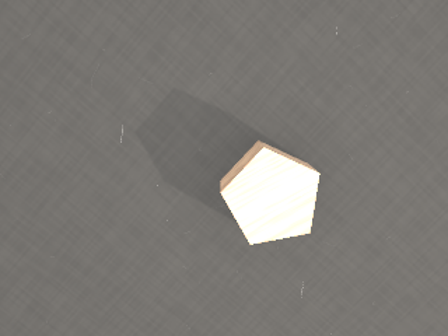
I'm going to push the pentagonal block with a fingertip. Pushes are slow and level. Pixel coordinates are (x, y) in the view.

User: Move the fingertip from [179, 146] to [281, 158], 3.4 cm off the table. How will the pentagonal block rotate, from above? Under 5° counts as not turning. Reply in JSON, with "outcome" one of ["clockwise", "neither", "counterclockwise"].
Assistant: {"outcome": "clockwise"}
